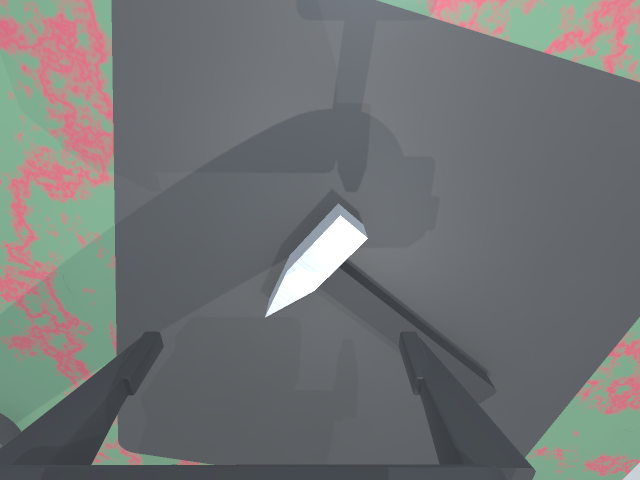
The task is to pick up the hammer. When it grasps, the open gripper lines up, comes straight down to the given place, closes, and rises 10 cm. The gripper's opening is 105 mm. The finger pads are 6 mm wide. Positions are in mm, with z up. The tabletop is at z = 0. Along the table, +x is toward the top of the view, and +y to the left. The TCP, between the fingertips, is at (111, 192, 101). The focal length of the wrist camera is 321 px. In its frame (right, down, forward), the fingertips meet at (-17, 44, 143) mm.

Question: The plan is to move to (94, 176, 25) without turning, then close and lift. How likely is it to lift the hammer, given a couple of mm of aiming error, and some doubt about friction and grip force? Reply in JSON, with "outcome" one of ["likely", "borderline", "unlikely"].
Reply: {"outcome": "borderline"}
